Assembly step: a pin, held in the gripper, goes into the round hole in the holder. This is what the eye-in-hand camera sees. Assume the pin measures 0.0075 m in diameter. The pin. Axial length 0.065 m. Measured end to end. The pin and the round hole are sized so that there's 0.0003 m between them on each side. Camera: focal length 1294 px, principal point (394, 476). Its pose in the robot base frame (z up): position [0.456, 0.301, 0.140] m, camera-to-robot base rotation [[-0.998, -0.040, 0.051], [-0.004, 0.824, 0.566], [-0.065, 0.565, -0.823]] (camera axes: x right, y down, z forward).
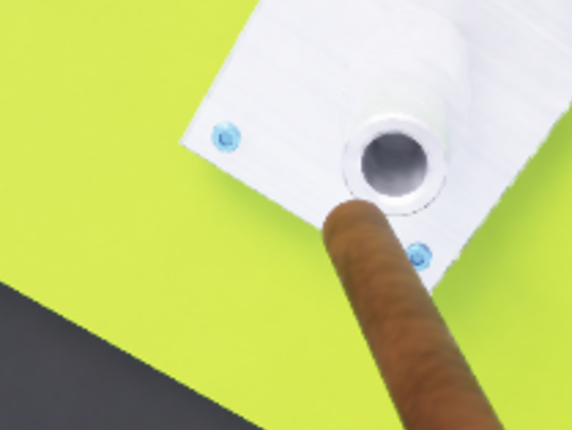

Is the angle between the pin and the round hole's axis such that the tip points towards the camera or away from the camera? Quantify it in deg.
4° away
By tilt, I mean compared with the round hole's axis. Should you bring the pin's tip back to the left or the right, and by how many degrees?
The right, 16°
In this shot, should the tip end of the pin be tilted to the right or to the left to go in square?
It should be tilted to the right.
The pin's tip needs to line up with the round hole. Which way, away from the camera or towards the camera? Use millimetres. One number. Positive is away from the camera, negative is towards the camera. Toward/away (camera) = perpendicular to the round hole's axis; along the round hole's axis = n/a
-2
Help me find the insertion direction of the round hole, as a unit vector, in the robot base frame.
[0.00, 0.00, -1.00]
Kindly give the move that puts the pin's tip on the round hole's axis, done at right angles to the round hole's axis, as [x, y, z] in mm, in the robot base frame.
[-3.3, -1.5, 0.0]
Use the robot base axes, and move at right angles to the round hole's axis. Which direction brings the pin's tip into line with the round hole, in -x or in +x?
-x
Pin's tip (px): (355, 231)
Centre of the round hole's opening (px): (394, 167)
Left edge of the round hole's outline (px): (361, 160)
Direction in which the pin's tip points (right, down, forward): [-0.21, -0.54, 0.82]
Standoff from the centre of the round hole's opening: 15 mm
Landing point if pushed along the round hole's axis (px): (366, 178)
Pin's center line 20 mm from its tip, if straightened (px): (336, 316)
